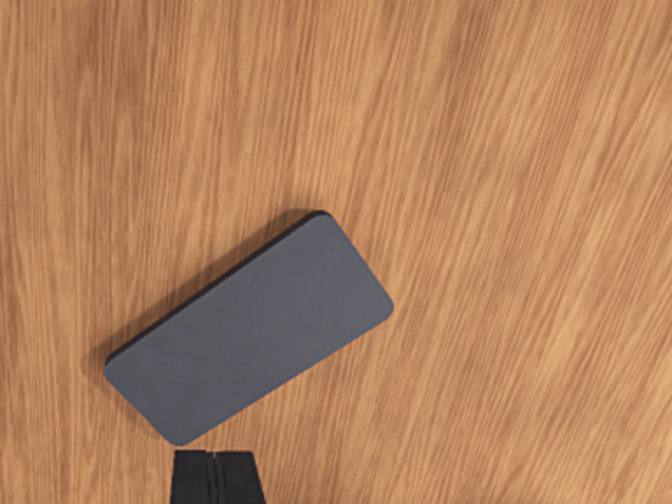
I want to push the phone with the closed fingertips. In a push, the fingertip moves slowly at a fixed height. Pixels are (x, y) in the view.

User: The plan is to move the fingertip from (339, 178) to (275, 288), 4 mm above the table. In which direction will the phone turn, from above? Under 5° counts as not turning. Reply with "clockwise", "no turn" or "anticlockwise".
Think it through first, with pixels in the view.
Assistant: In the view, it goes mostly down.
The center of mass is at (243, 337).
The push's line passes through the center of mass.
Pushing down, through the center of mass, slides it with almost no turn.
Answer: no turn
